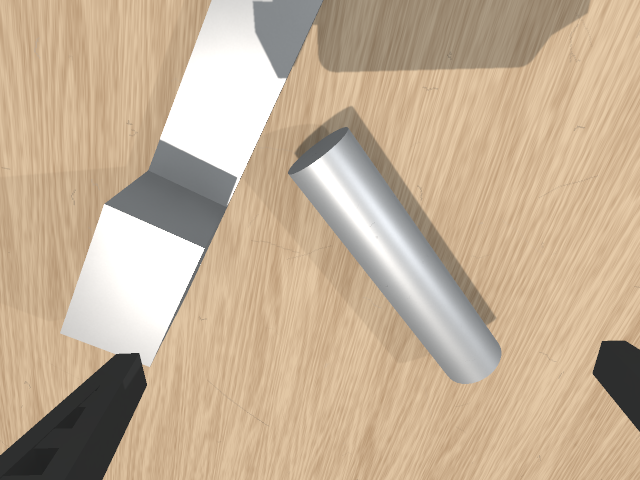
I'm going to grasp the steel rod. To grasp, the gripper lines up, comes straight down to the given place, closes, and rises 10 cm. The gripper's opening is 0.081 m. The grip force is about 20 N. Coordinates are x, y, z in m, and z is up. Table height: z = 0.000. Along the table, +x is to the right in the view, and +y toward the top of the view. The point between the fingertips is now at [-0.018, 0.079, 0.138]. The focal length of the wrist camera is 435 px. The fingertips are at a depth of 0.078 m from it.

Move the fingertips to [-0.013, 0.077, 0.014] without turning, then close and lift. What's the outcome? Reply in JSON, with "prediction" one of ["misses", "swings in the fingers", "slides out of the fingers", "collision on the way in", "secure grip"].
{"prediction": "swings in the fingers"}

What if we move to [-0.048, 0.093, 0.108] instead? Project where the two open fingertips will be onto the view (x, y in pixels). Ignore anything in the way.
[47, 229] and [404, 220]

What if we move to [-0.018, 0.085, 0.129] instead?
[158, 310] and [582, 299]
